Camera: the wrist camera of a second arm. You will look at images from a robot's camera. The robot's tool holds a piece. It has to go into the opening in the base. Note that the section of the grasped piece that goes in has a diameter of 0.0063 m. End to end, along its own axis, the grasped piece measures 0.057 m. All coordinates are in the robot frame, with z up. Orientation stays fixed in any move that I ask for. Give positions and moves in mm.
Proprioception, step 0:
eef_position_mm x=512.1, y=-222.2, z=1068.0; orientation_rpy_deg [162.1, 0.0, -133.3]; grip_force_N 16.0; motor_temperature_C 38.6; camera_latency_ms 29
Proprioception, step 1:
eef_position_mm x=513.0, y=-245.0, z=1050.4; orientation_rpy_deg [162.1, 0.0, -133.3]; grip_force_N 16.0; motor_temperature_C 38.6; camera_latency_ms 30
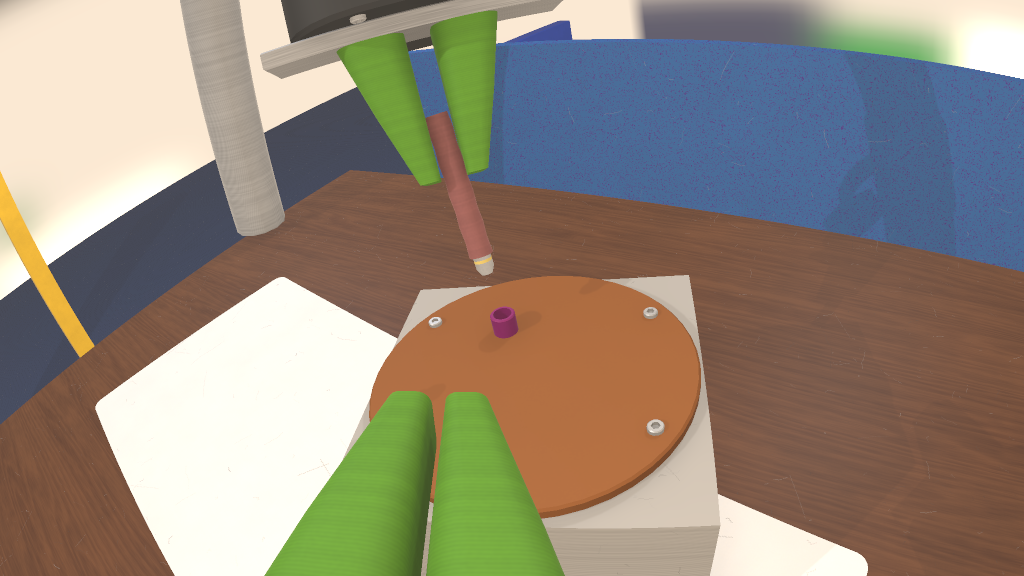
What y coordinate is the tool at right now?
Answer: -245.0 mm
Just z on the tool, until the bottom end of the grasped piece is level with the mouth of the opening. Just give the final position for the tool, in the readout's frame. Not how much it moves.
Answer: x=513.0, y=-245.0, z=1030.7
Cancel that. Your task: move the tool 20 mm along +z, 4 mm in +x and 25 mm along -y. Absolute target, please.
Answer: x=517.0, y=-270.0, z=1070.4
